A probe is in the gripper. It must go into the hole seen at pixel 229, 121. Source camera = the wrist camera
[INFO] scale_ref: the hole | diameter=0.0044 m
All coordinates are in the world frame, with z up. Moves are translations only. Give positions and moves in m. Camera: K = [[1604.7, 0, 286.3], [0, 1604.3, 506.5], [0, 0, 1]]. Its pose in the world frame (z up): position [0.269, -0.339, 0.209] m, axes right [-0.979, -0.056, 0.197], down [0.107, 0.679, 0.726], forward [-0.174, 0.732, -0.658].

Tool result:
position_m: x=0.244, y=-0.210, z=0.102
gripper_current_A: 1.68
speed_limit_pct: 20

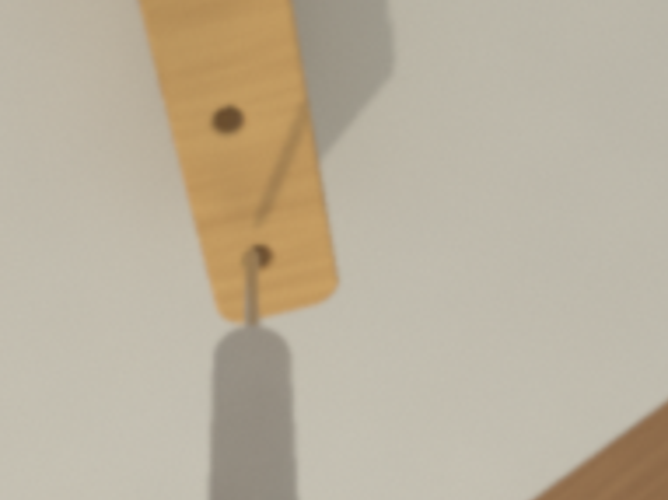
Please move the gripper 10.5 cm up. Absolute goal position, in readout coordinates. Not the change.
x=0.244, y=-0.210, z=0.207

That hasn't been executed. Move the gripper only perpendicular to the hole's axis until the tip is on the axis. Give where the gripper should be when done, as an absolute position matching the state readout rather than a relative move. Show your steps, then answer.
Now at x=0.244, y=-0.210, z=0.102
Move by x=0.004, y=-0.020, z=0.000
x: 0.244 + 0.004 = 0.248
y: -0.210 - 0.020 = -0.230
z: 0.102 + 0.000 = 0.102
=> x=0.248, y=-0.230, z=0.102
